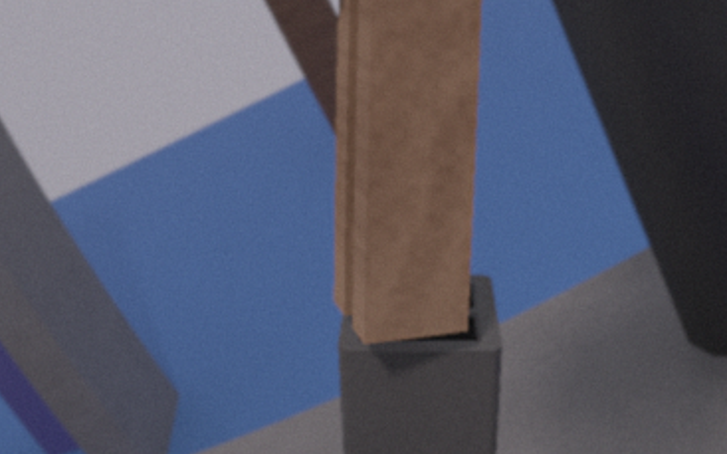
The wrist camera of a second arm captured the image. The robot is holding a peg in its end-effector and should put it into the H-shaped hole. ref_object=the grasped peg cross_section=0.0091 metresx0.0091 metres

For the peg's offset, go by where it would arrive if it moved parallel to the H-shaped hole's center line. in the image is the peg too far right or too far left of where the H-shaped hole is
too far left
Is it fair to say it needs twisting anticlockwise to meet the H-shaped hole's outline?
No
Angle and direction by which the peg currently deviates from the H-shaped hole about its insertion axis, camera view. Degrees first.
21° counterclockwise
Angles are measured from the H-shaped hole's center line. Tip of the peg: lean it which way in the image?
Right
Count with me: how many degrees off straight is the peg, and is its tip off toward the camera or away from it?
6 degrees, toward the camera.
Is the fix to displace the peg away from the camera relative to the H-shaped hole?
Yes
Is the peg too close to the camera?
Yes.
